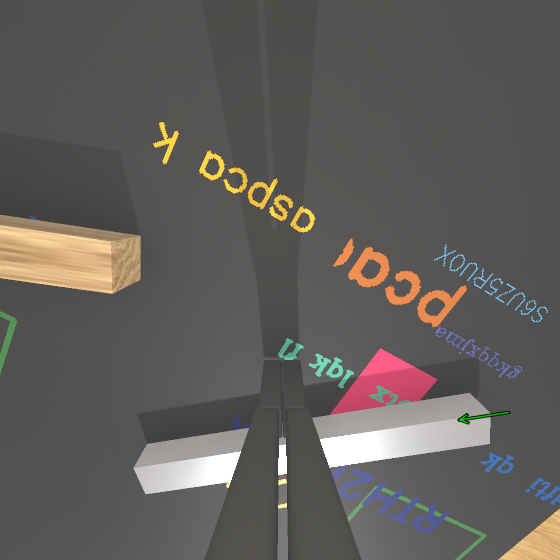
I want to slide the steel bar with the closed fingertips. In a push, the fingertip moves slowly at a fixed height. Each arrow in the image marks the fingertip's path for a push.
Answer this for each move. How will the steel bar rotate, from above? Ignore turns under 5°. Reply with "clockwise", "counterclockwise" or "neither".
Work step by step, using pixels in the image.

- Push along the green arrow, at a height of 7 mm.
Center of mass: (306, 443)
Path: (508, 412) to (459, 419)
The line of the push goes through the center of mass.
That leaves almost no lever to turn it.
Answer: neither
